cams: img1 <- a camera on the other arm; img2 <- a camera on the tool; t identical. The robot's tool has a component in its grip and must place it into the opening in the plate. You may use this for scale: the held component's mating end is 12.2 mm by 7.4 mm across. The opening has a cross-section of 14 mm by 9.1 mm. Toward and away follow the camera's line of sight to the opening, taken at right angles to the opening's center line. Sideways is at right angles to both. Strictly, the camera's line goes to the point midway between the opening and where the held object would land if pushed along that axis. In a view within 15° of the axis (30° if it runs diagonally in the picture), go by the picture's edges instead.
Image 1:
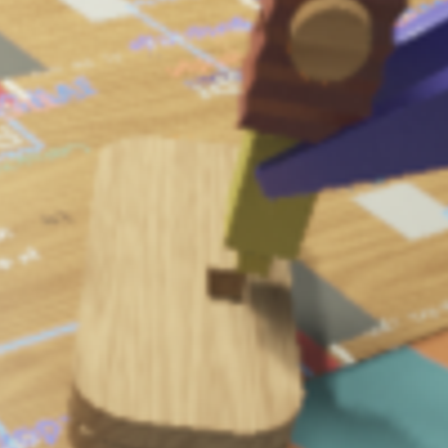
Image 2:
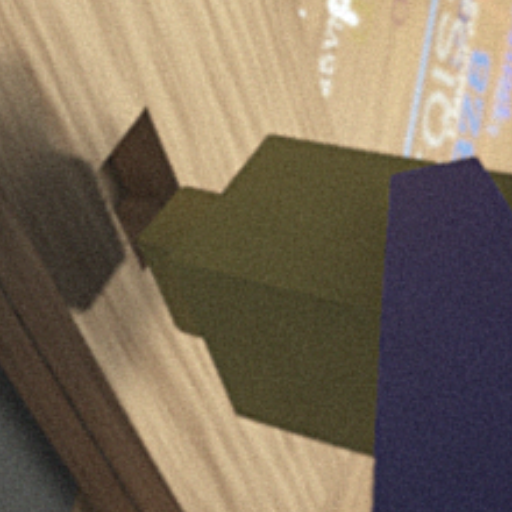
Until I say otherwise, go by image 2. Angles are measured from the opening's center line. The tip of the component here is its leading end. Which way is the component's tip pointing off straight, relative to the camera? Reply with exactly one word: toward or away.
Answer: away

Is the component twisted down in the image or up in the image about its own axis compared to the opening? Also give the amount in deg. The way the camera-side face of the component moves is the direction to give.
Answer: Up, 3°

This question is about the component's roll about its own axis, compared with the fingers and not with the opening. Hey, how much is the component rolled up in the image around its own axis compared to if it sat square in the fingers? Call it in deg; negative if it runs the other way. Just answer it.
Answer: 0
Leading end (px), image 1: (251, 260)
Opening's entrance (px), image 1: (227, 285)
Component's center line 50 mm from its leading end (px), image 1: (314, 49)
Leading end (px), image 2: (177, 258)
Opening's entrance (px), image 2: (144, 190)
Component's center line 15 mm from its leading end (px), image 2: (317, 294)
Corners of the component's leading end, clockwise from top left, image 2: (180, 187), (215, 275), (175, 327), (136, 239)
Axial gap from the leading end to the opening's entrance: 5 mm
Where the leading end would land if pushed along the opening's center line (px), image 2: (131, 247)
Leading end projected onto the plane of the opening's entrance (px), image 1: (247, 279)

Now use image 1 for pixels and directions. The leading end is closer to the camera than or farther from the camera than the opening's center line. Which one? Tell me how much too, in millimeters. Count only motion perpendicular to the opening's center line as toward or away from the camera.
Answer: Farther, 4 mm

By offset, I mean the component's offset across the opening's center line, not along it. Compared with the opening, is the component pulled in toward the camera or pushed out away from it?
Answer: Pushed out
